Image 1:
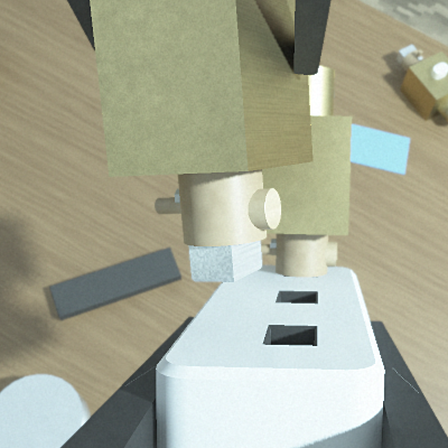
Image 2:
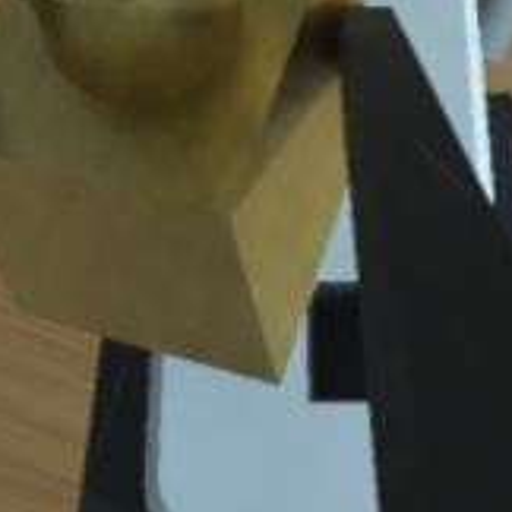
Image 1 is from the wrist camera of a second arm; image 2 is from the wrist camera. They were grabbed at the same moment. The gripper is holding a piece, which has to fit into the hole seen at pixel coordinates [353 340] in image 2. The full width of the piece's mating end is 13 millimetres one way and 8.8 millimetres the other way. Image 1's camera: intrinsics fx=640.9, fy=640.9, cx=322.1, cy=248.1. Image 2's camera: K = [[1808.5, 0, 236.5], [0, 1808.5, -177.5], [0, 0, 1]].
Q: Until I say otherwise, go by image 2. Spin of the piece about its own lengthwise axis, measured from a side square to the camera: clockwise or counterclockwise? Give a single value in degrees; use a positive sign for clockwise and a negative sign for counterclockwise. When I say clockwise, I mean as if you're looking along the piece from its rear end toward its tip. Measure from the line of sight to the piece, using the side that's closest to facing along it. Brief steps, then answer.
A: Across its tip, its midline runs from (198, 284) to (271, 304)
Square to the camera, that would run from (197, 307) to (271, 281)
So it's rolled about 36° clockwise
=> 36
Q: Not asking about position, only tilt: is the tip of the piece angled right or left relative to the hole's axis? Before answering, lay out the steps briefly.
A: Tip at (234, 294)
50 mm back along its center line: (151, 37)
If it were straight, that would be at (197, 22)
The difference has a component of 47.0 px left
At about 11.53 px/mm, that's 47.0 / 11.53 = 4.1 mm
Its rear end leans asin(4.1 / 50) = 5° that way, so its tip points right
=> Right
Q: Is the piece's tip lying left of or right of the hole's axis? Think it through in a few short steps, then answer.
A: Tip at (234, 294), hole at (353, 340)
Gap along the axis ≈ 11.9 mm
Pushed straight in, it lands at (241, 344)
Its miss has a component of 112.0 px left
Scale that way ≈ 8.92 px/mm
Offset = 112.0 / 8.92 = 12.6 mm
=> Left
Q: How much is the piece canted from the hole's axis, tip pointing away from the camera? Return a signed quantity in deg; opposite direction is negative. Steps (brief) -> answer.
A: Tip at (234, 294)
50 mm back along its center line: (151, 37)
If it were straight, that would be at (197, 22)
The difference has a component of 9.5 px towards the camera
At about 9.44 px/mm, that's 9.5 / 9.44 = 1.0 mm
Its rear end leans asin(1.0 / 50) = 1° that way, so its tip points away from the camera
=> 1
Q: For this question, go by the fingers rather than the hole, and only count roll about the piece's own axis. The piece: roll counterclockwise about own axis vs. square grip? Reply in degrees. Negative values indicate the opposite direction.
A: -18
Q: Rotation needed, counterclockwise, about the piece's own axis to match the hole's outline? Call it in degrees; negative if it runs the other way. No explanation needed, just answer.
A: 19
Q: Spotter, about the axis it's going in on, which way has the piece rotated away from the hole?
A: Clockwise
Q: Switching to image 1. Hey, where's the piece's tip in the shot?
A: (228, 274)
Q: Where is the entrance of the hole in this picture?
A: (291, 334)
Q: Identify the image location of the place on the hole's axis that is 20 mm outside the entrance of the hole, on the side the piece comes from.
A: (293, 235)
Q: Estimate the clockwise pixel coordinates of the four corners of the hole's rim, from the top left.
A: (271, 325), (314, 326), (314, 344), (265, 343)
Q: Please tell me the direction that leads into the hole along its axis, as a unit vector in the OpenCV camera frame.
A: [-0.03, 0.99, 0.14]
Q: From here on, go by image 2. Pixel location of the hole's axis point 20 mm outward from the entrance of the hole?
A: (350, 252)
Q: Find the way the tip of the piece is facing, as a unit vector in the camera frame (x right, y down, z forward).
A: [0.14, 0.64, 0.75]
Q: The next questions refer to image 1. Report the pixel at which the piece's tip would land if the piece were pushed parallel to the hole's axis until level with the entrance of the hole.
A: (228, 333)
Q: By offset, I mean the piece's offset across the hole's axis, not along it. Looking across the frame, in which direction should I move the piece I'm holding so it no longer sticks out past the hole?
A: To the right.
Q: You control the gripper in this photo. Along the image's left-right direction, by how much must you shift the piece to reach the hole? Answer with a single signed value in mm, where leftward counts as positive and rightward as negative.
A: -12.5 mm
